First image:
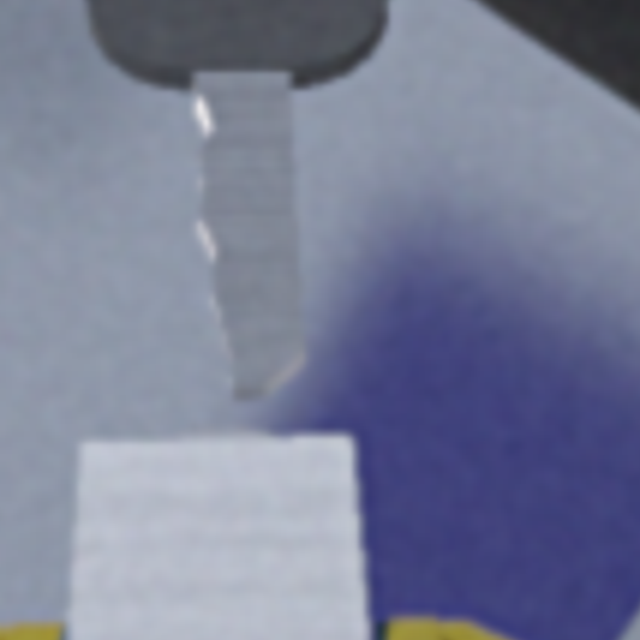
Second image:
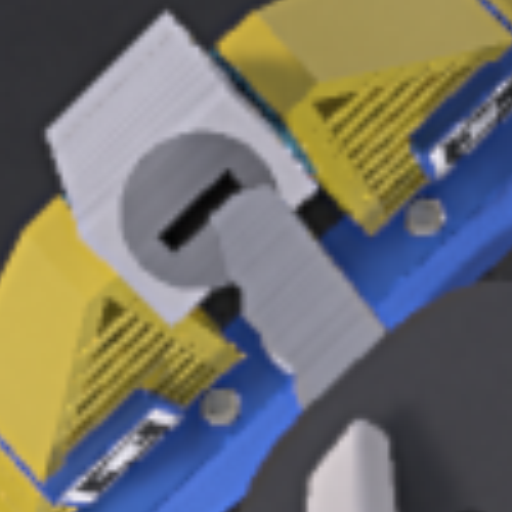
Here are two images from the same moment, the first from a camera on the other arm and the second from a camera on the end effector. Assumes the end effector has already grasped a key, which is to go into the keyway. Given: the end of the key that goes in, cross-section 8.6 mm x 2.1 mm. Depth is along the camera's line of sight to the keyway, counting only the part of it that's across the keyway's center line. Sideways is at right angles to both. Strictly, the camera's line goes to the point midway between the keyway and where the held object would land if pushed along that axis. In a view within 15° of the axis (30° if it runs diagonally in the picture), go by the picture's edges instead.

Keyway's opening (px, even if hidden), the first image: (219,493)
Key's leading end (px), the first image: (249,392)
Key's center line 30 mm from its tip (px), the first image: (241,95)
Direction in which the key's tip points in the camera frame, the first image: [0.04, 0.85, -0.52]
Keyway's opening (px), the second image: (200,211)
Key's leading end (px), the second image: (228,214)
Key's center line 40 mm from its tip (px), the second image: (395,442)
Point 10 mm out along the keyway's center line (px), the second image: (217,242)
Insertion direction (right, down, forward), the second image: [-0.17, -0.40, 0.90]
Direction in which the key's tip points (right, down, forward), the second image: [-0.29, -0.51, 0.81]
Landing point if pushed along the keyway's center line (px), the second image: (210,183)
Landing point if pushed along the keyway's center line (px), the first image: (252,503)
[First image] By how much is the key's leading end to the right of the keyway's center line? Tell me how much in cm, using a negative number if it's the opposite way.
0.2
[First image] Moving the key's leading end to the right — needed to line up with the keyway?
No
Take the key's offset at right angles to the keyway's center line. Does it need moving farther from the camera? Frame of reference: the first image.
No.
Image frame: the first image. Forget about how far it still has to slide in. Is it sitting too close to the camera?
No
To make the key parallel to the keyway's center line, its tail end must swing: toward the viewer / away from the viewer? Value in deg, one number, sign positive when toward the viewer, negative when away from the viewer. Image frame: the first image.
-11
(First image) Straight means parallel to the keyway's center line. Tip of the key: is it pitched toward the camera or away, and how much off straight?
Away, 11°
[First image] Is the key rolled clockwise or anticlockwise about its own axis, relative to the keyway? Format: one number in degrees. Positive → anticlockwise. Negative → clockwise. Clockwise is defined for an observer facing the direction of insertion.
0
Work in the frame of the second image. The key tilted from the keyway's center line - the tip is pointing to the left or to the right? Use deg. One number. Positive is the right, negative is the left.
-3
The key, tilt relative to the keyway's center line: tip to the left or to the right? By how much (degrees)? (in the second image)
Left, 3°
